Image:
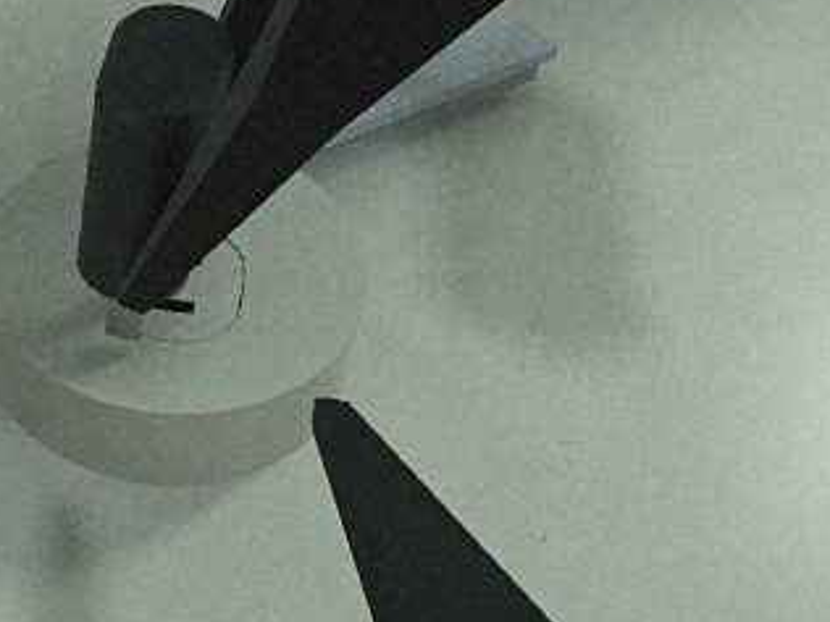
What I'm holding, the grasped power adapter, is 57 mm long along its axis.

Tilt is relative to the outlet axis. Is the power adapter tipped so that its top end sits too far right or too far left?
right

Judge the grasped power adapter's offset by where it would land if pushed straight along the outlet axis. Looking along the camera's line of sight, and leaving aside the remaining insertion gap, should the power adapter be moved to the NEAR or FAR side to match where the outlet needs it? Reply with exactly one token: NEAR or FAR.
FAR

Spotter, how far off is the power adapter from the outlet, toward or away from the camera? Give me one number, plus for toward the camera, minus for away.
+10 mm

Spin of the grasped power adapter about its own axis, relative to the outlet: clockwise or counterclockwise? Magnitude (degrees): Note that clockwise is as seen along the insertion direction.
clockwise, 1°

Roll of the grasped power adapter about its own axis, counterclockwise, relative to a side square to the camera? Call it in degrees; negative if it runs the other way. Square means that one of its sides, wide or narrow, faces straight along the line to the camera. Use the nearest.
-4

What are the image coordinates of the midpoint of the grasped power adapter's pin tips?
(128,311)

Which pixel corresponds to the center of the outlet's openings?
(177,280)

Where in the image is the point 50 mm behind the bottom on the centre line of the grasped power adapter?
(162,94)

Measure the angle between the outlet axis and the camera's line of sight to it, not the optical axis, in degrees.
43°

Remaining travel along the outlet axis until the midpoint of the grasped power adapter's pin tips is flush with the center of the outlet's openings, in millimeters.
2 mm

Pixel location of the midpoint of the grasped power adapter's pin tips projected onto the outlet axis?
(177,274)

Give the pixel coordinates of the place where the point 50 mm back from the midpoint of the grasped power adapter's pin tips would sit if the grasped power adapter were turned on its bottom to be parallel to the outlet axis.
(139,97)

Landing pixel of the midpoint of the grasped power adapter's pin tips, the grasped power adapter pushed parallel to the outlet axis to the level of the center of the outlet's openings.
(127,317)
